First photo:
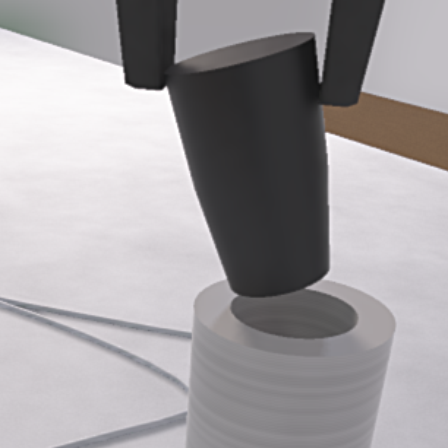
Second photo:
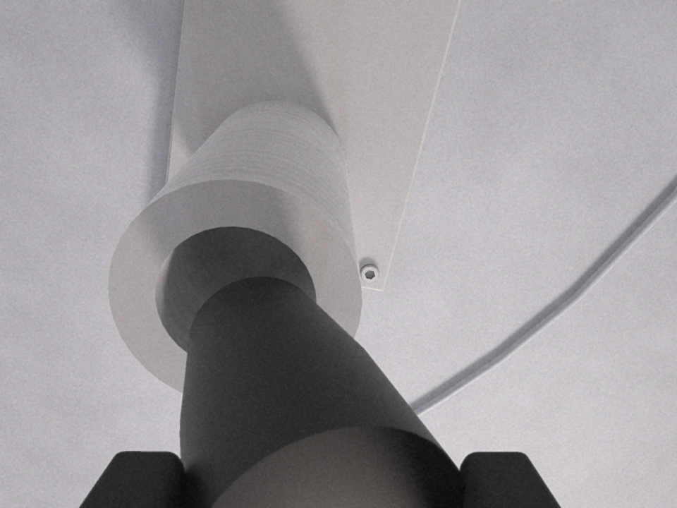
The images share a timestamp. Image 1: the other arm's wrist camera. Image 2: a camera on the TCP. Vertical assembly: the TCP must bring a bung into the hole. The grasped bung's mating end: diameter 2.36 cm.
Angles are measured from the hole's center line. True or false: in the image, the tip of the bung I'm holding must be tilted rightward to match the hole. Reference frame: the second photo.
True

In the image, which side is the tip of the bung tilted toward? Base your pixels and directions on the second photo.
Left

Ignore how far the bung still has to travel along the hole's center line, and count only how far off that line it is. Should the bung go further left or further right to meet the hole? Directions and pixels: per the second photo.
left

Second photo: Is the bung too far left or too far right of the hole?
right

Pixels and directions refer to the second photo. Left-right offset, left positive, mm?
-4.2 mm

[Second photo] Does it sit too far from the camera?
Yes.

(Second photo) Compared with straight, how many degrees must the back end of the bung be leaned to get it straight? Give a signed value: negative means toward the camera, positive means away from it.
+5.8°

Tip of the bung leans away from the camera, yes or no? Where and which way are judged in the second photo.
Yes

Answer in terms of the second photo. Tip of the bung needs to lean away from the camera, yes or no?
No
